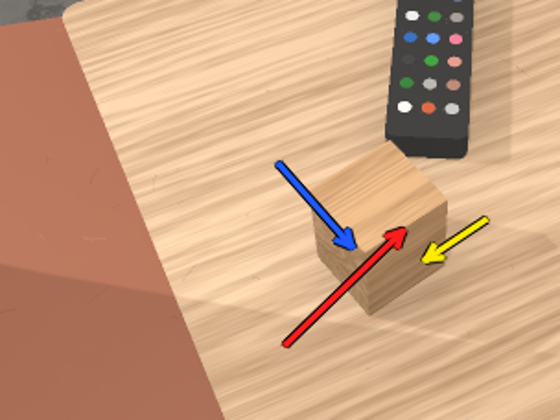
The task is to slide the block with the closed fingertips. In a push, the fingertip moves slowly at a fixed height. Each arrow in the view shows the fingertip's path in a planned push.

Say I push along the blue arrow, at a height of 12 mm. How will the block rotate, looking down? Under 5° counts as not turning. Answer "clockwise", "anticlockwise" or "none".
anticlockwise
